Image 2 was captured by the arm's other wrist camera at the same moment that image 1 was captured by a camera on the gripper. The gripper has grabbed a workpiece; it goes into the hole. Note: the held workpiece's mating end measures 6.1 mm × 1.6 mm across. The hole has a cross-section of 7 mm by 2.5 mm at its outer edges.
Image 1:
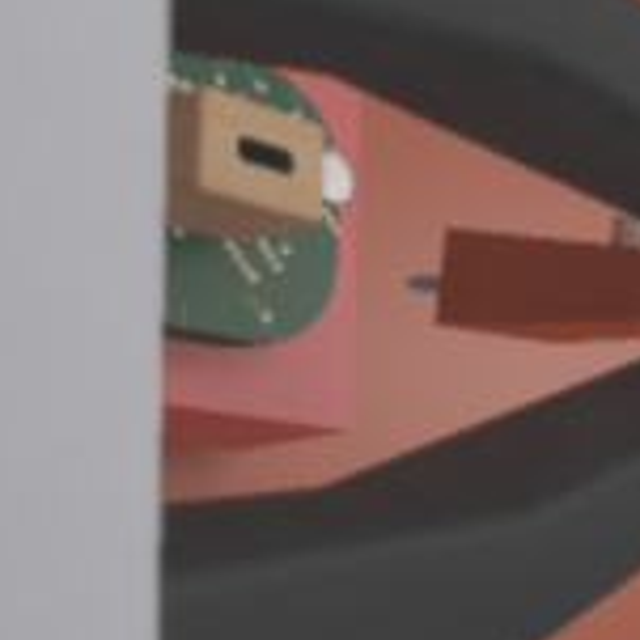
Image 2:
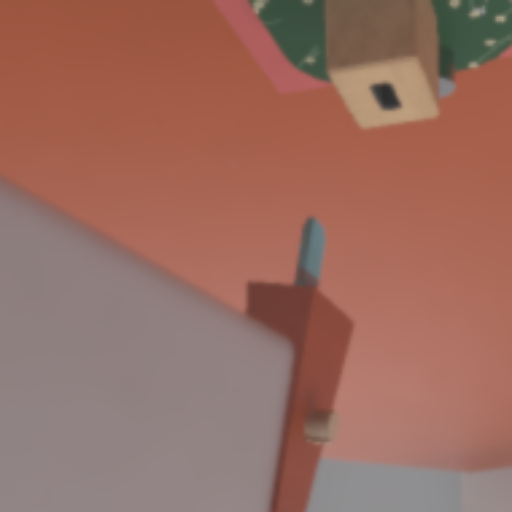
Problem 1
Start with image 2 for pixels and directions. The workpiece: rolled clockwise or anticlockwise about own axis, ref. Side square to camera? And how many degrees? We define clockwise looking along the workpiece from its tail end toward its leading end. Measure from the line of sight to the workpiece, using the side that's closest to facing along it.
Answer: Unclear from this view: somewhere between 18° anticlockwise and 46° anticlockwise. A closer look or another angle would help.
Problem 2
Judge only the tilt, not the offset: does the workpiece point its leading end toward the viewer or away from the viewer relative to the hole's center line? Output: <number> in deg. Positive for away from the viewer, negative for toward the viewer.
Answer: -1
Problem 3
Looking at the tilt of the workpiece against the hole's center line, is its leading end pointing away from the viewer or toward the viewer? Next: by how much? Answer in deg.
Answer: 1° toward
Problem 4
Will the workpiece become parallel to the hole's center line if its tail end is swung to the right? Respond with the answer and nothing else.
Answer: yes
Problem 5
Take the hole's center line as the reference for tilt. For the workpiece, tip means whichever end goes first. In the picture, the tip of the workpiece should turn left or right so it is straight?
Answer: left
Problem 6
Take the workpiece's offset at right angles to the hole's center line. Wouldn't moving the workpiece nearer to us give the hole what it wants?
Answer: Yes
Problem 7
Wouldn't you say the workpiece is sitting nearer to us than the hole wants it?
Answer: No
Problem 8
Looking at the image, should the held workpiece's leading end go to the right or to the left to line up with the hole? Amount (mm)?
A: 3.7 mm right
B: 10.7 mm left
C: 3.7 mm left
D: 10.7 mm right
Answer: D
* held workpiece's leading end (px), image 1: (422, 286)
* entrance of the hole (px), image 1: (266, 155)
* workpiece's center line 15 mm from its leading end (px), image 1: (522, 288)
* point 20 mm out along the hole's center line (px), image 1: (404, 119)
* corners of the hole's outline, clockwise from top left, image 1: (239, 136), (292, 154), (292, 174), (239, 157)
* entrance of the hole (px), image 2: (386, 96)
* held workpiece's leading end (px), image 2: (316, 222)
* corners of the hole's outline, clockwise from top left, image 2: (370, 85), (388, 82), (400, 107), (383, 110)
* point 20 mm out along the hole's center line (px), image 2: (391, 247)
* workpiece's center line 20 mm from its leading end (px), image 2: (295, 355)
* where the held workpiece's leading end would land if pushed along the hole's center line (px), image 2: (313, 151)
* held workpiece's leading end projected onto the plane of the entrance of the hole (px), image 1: (352, 301)
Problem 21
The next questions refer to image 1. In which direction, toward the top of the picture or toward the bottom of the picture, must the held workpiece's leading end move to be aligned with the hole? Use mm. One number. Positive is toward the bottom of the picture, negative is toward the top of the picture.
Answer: -18.3
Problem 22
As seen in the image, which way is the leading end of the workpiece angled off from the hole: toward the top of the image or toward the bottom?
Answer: top
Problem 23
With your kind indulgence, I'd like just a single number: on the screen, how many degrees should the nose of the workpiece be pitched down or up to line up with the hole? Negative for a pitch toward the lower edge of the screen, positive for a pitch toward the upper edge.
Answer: -10°
